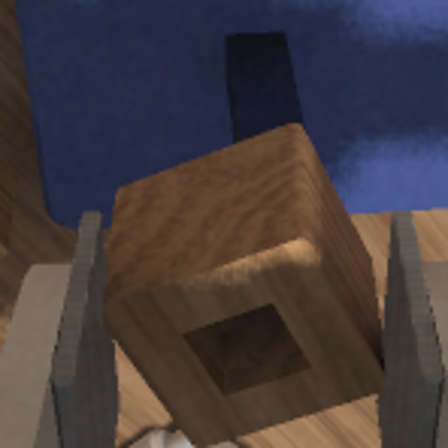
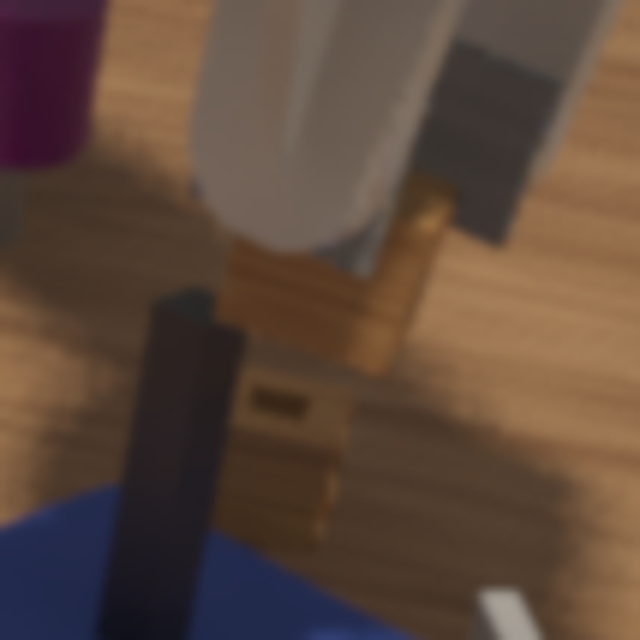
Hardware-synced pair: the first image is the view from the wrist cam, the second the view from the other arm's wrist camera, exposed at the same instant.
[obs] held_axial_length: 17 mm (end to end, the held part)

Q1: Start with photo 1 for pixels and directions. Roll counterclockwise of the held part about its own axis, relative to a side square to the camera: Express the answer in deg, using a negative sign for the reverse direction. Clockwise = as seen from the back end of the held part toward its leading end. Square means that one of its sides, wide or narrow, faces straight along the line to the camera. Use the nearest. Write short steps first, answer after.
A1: Across its leading end, its midline runs from (159, 258) to (338, 193)
Square to the camera, that would run from (148, 226) to (345, 225)
So it's rolled about 25° counterclockwise
Final answer: 25
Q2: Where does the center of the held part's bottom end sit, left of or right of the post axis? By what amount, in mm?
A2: left, 3.8 mm
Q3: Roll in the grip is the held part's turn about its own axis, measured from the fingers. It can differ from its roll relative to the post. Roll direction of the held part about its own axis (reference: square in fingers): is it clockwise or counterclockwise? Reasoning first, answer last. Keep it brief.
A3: Across its leading end, its midline runs from (159, 258) to (338, 193)
Square in the fingers, that would run from (148, 226) to (345, 225)
So it's rolled about 25° counterclockwise
Final answer: counterclockwise
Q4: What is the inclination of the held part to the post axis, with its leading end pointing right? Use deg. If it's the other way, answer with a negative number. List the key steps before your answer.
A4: Leading end at (247, 226)
10 mm back along its center line: (247, 295)
If it were straight, that would be at (256, 299)
The difference has a component of 8.2 px left
At about 10.87 px/mm, that's 8.2 / 10.87 = 0.8 mm
Its back end leans asin(0.8 / 10) = 5° that way, so its leading end points right
Final answer: 5
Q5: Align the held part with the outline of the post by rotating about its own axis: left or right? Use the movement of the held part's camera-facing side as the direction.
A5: right
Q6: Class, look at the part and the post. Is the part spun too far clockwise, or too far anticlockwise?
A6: anticlockwise
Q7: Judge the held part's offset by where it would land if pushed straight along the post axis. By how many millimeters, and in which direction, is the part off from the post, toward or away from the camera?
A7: 12.1 mm toward the camera
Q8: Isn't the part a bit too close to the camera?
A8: Yes
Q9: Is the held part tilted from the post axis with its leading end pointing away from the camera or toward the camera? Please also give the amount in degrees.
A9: away, 4°
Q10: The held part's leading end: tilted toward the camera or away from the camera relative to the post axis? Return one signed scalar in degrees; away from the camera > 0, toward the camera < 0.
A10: 4
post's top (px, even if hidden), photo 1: (294, 294)
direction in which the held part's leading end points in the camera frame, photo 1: [-0.01, -0.55, 0.83]
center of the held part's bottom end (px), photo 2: (314, 322)
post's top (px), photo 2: (202, 305)
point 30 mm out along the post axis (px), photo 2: (250, 51)
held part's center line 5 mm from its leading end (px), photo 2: (327, 281)
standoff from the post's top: 1.4 mm
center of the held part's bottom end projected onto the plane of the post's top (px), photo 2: (312, 333)
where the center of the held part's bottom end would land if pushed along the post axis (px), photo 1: (245, 217)
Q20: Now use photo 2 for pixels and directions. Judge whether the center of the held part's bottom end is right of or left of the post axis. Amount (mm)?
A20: right, 12.5 mm
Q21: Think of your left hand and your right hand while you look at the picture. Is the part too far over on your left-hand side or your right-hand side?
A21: It's too far over on the right-hand side.
